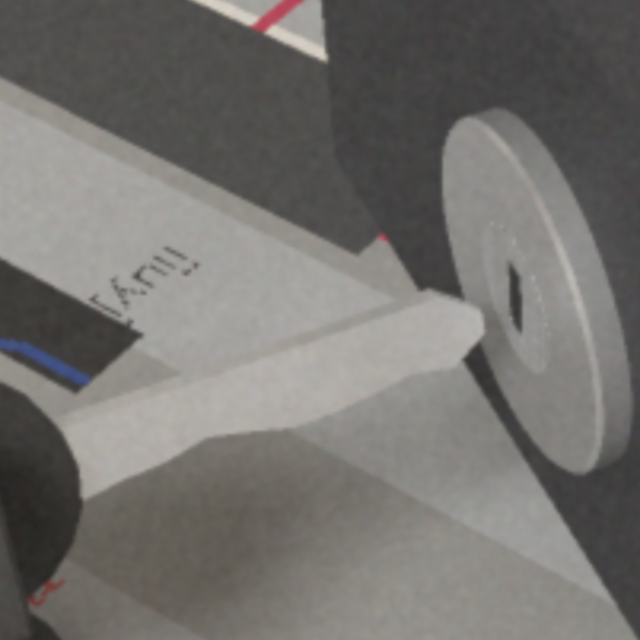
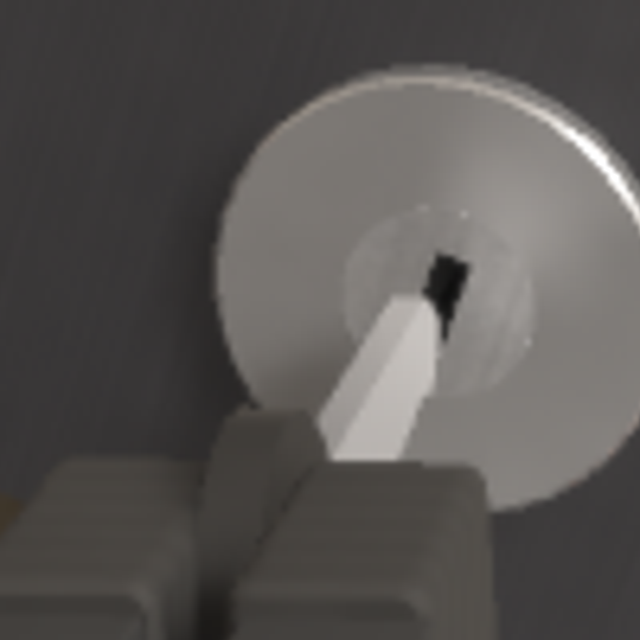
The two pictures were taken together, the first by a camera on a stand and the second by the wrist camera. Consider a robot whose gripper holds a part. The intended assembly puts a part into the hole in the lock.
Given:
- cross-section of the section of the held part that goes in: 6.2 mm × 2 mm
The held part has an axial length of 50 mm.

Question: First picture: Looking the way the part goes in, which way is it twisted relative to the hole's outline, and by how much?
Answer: Counterclockwise, 22°

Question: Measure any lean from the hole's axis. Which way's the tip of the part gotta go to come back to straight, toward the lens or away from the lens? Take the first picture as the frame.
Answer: Toward

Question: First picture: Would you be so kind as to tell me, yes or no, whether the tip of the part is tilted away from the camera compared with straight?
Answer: Yes

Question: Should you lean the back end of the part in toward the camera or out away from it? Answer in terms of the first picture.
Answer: away
